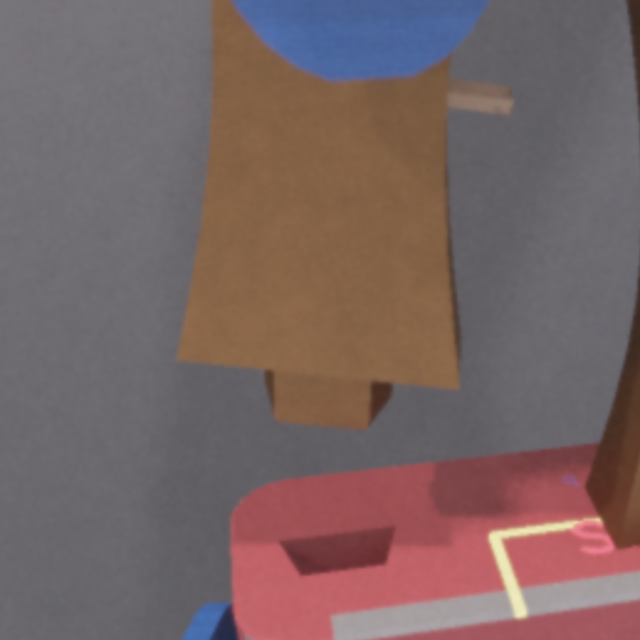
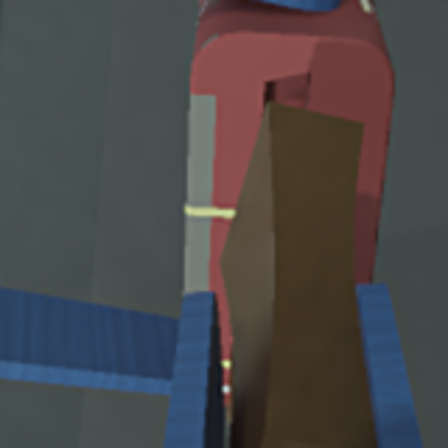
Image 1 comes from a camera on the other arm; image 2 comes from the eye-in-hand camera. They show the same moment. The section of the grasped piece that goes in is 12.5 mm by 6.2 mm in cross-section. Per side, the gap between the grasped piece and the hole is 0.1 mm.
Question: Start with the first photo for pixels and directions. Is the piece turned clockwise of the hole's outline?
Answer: Yes.

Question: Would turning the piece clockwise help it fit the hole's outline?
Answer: No.

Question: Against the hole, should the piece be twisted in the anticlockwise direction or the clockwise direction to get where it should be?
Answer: anticlockwise

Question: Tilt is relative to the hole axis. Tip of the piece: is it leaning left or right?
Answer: Left.

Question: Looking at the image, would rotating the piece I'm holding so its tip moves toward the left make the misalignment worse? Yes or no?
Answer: Yes

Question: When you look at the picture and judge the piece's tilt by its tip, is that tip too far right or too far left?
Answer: The tip is too far left.
